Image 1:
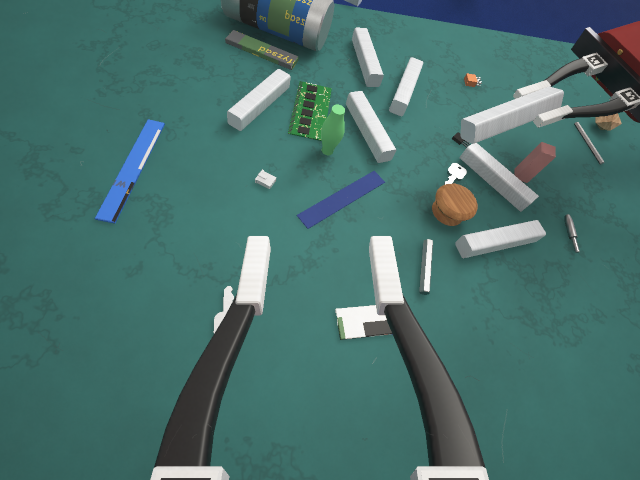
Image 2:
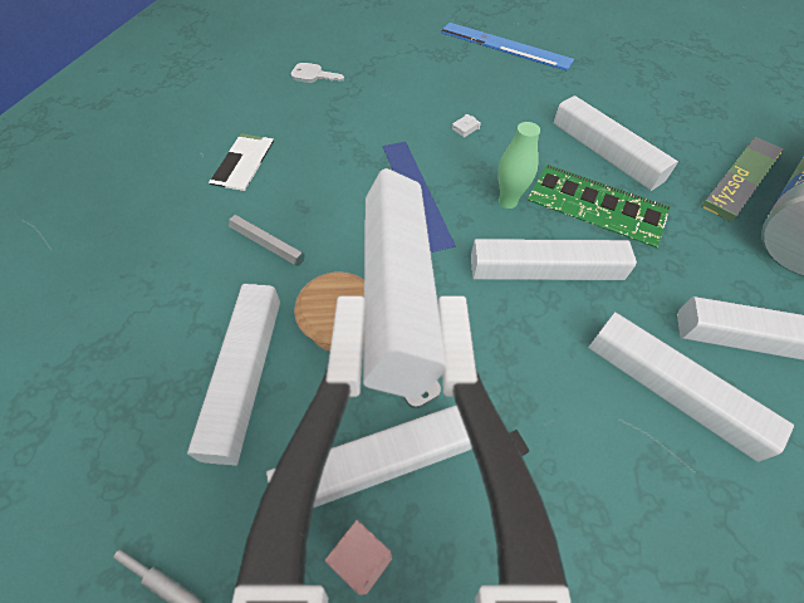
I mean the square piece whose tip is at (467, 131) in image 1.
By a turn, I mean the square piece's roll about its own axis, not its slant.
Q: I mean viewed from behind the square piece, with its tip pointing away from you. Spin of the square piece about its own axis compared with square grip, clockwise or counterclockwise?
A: Clockwise
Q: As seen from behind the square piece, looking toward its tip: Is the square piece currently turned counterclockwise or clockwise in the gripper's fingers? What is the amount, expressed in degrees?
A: 28.2° clockwise
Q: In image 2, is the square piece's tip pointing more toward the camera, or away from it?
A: Away
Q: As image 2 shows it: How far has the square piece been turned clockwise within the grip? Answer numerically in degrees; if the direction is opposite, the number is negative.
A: 28.2
